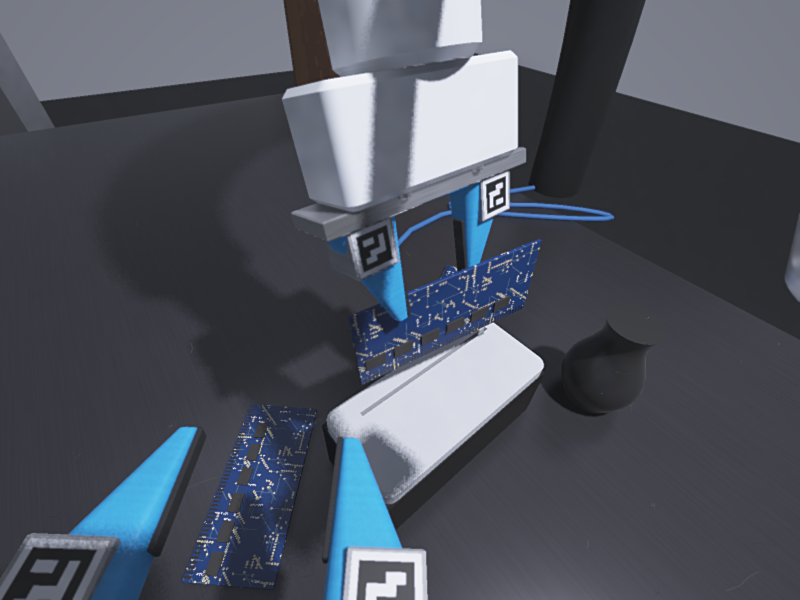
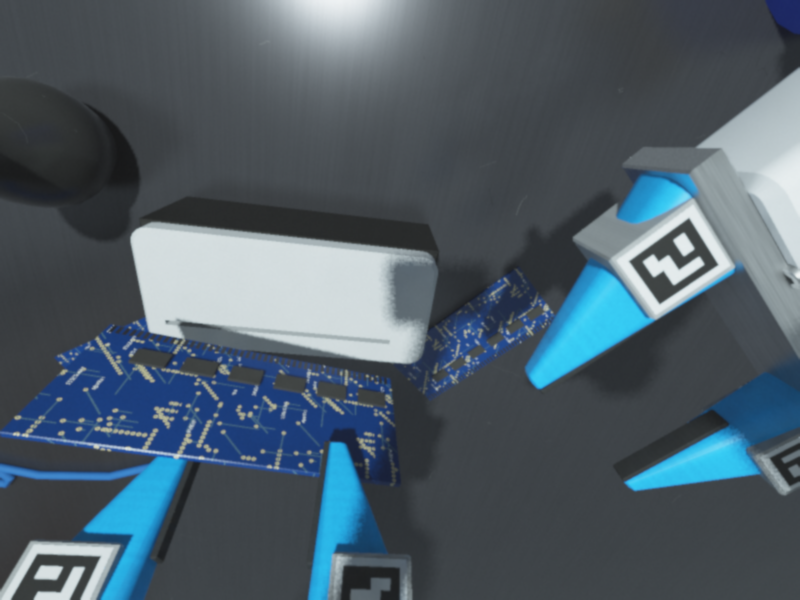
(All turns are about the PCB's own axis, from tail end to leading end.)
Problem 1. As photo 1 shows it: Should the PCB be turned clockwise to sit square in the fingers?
No
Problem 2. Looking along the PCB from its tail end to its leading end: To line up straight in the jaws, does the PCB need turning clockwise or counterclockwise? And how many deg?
Counterclockwise, 11 degrees
